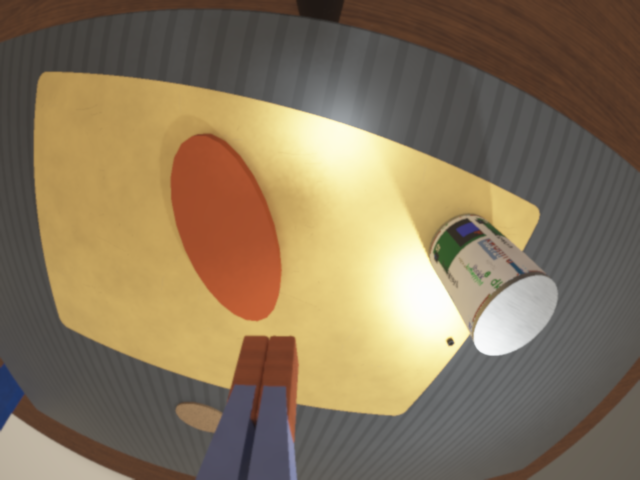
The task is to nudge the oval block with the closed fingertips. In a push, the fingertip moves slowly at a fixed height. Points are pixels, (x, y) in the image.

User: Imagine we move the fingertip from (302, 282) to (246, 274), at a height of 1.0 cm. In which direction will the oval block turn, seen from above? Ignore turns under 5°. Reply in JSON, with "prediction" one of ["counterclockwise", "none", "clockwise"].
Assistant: {"prediction": "clockwise"}
